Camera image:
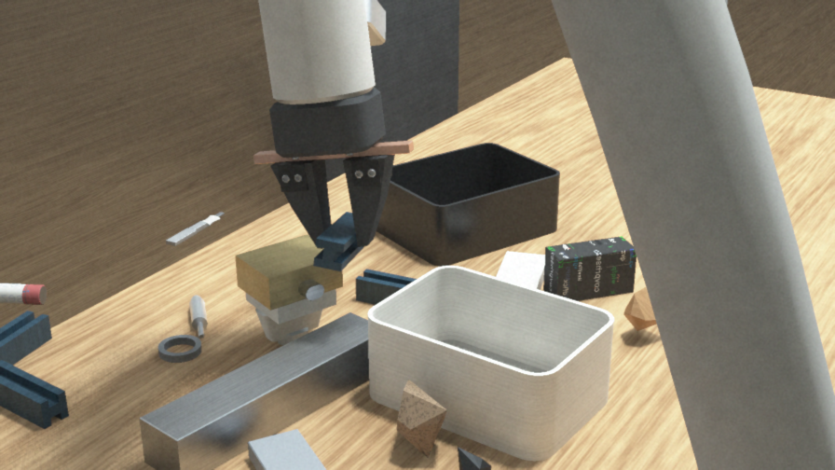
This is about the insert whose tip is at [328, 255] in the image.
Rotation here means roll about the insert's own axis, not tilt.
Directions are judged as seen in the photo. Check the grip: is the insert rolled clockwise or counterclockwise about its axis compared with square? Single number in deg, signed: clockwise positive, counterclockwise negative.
15
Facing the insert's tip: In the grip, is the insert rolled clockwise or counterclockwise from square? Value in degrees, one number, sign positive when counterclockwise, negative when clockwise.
-15
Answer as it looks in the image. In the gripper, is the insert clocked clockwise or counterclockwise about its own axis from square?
Clockwise
